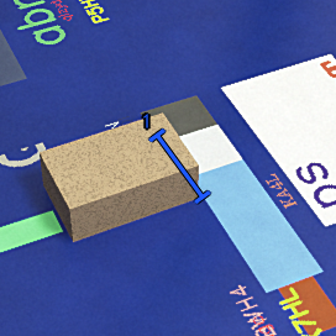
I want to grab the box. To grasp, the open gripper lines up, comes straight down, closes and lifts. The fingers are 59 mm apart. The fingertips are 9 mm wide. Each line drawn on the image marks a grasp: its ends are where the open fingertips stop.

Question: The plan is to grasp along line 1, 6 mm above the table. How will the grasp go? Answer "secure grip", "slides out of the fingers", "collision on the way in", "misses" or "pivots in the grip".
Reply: secure grip
